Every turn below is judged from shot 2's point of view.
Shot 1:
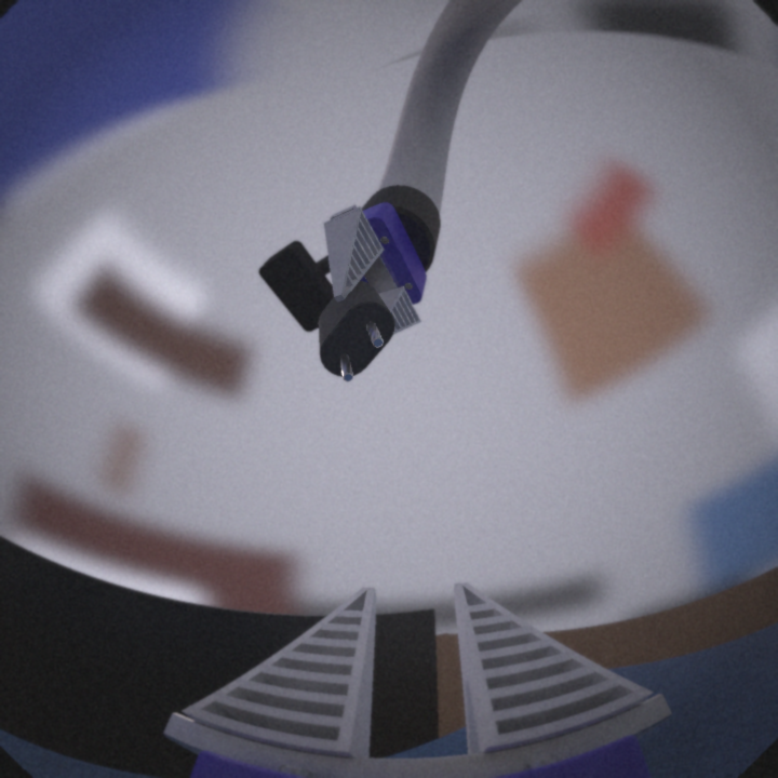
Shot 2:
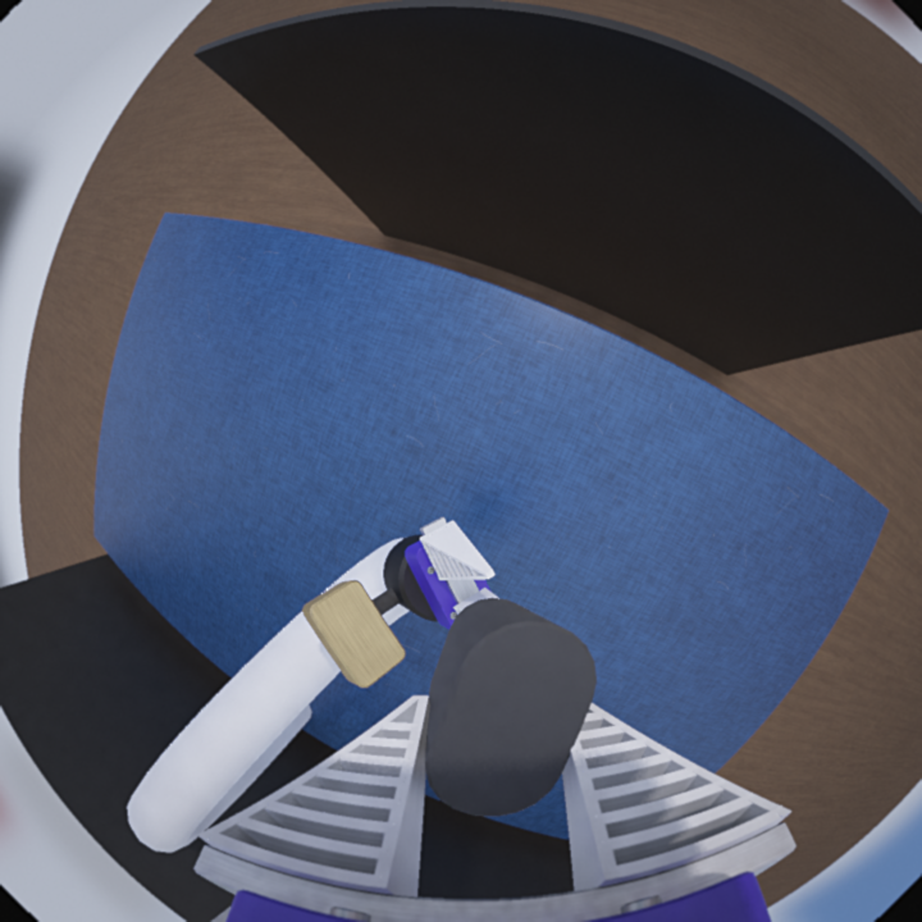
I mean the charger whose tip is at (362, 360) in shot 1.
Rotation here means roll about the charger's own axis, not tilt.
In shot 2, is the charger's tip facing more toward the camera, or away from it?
Away

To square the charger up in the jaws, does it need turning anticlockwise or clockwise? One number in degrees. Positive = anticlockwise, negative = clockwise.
+21
